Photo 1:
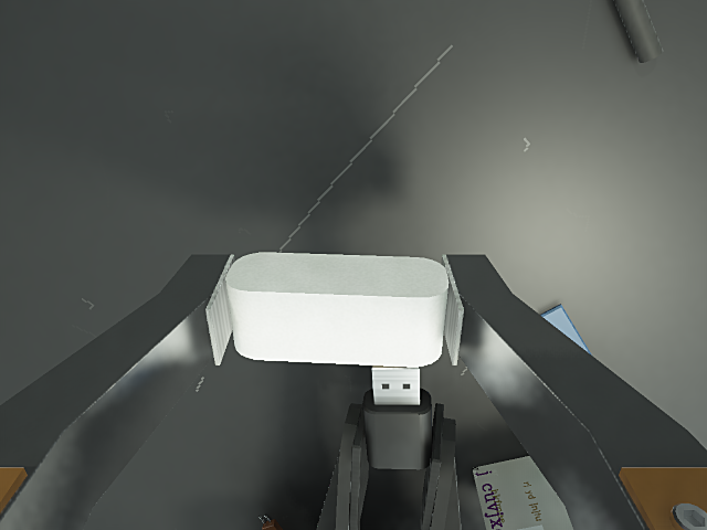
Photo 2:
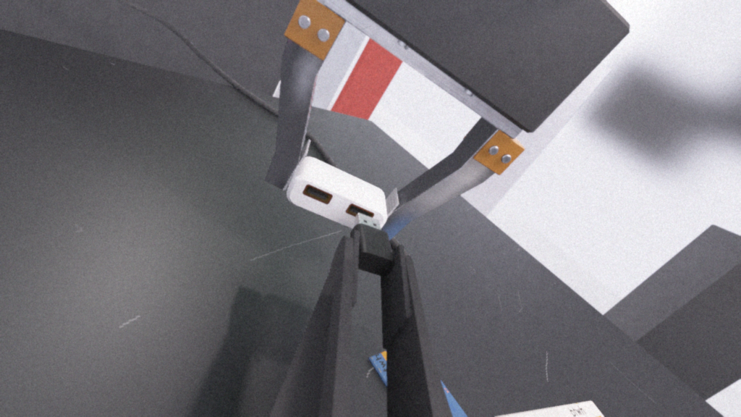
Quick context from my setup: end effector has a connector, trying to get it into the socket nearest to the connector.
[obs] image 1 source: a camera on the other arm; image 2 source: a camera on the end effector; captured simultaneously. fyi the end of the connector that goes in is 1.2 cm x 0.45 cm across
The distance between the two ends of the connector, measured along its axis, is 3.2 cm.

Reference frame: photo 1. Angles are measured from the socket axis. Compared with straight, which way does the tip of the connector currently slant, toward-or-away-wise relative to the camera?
Away from the camera

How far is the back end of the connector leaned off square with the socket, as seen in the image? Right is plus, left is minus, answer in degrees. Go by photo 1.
4.1°

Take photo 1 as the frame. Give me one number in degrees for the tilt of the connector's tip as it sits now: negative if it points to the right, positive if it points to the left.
+4.1°

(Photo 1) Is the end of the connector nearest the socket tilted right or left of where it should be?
left

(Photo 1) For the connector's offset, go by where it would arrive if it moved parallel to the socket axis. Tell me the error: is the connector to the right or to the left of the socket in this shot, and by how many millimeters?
To the right, 3.8 millimeters
